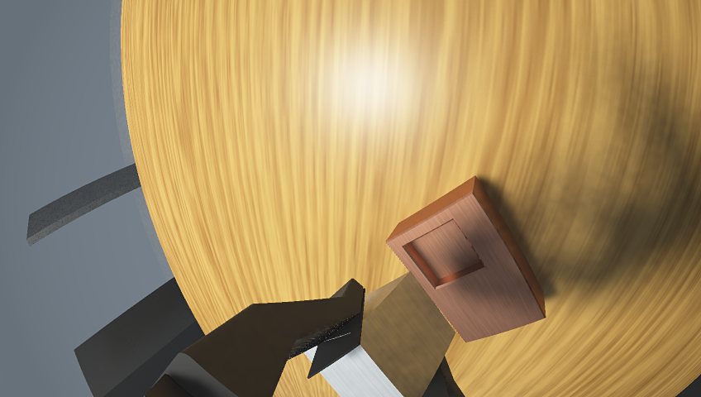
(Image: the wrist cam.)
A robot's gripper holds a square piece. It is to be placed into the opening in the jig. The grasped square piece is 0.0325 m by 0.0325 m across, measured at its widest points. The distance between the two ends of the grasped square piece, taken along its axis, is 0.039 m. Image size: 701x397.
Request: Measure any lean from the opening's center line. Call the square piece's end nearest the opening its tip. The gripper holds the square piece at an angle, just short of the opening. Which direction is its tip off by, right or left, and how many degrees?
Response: Right, 9 degrees
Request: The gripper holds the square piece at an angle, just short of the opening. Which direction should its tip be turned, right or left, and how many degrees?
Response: Left, 9 degrees
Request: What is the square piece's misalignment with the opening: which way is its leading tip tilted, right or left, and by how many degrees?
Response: Right, 9 degrees
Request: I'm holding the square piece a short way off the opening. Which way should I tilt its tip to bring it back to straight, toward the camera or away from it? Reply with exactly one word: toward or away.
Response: toward
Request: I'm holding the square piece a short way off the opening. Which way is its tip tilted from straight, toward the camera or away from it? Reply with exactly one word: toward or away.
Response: away
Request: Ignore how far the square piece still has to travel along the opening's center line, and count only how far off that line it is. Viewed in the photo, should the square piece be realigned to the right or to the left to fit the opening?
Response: Right
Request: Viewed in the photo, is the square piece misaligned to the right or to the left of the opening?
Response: Left
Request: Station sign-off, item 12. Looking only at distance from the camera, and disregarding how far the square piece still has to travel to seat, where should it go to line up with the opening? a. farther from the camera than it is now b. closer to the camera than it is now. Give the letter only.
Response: b
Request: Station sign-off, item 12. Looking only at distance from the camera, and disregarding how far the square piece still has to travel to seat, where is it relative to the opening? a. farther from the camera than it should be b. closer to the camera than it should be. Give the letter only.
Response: a
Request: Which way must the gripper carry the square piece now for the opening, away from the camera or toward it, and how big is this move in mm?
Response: Toward the camera, 2.7 mm.
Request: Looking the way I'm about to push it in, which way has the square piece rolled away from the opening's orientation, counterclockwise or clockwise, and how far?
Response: Counterclockwise, 6°.
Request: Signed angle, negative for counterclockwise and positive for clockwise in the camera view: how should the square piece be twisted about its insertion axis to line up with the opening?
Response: 6°
